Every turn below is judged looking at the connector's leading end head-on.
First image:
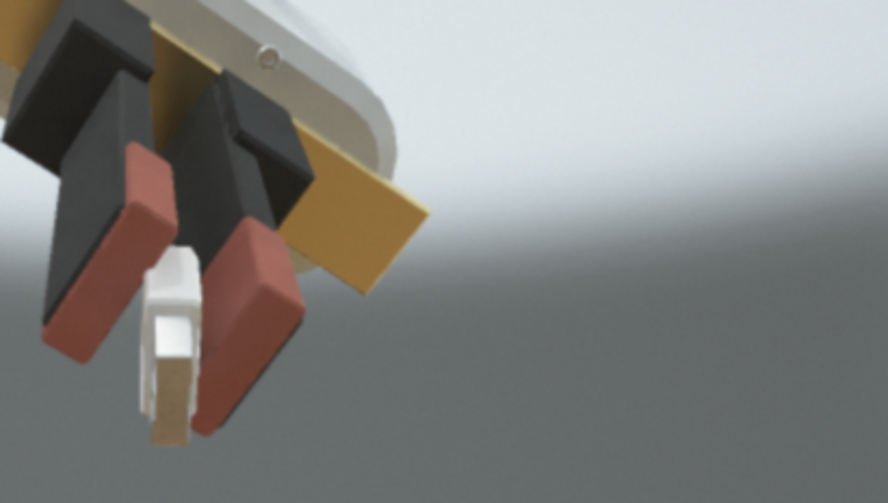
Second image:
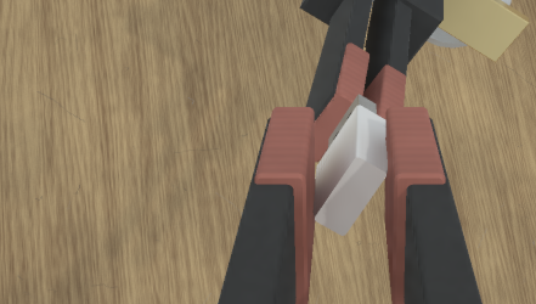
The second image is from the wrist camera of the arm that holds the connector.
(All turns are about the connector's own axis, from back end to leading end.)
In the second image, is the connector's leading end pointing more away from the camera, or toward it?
away
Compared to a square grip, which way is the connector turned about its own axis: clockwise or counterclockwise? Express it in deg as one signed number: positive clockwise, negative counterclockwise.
-31.7
